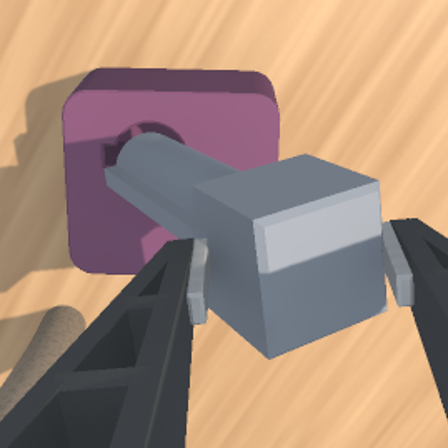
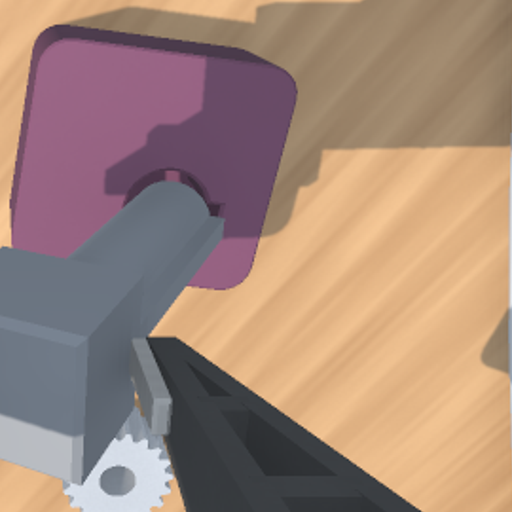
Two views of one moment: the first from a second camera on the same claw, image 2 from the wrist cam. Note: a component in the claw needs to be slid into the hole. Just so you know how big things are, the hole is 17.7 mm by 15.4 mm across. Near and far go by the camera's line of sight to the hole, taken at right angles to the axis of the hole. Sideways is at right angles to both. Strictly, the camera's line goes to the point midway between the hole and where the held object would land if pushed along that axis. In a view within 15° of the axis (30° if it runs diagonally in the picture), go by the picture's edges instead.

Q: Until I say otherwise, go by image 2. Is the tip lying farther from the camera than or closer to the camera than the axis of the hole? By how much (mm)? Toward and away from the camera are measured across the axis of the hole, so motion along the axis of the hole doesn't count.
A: Closer, 0.2 mm
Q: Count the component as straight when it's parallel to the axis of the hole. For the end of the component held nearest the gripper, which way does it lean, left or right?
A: left
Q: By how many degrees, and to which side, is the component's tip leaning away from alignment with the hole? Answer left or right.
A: 25 degrees, right
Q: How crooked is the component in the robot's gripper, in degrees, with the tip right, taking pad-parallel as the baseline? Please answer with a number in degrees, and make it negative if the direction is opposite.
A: 29
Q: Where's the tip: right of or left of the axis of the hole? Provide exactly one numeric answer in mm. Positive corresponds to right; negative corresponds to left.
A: -0.1
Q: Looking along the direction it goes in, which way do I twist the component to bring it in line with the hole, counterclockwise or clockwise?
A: Twist it 7° clockwise.
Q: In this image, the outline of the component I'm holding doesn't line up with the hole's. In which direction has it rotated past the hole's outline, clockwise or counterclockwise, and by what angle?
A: Counterclockwise, 7°.
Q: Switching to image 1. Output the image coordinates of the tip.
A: [148, 166]
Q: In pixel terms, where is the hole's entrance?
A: [150, 157]
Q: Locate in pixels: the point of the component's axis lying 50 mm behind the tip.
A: [268, 236]
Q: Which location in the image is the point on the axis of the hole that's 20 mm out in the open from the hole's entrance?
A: [139, 191]
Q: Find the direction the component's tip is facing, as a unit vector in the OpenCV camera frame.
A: [-0.48, -0.20, 0.85]
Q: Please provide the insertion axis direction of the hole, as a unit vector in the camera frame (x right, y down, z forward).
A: [-0.02, -0.32, 0.95]
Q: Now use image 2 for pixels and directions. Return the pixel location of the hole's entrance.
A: [166, 210]
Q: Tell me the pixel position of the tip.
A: [170, 219]
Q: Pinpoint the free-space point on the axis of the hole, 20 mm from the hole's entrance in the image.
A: [188, 249]
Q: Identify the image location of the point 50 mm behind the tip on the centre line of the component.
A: [58, 337]
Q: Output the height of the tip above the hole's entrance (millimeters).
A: 5.2 mm
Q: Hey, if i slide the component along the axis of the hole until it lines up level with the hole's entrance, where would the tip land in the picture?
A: [165, 210]
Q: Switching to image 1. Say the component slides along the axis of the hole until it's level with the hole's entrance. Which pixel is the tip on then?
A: [151, 158]
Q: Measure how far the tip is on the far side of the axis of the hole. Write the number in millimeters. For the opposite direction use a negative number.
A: 0.1
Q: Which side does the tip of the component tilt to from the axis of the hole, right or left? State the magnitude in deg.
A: Left, 24°
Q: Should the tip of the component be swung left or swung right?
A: It should be swung right.
